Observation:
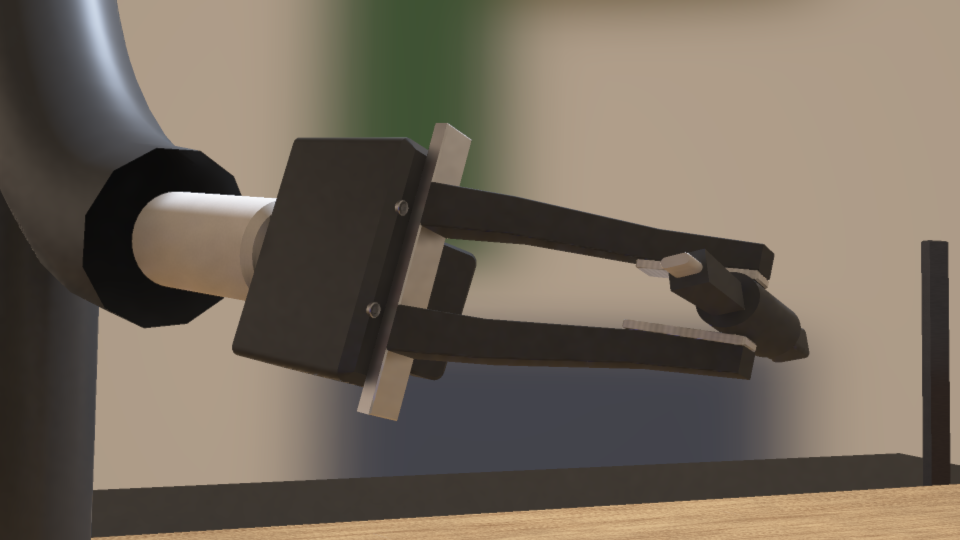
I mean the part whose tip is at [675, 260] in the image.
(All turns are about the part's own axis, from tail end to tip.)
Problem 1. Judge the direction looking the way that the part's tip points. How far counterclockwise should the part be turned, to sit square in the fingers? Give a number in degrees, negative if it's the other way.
+19
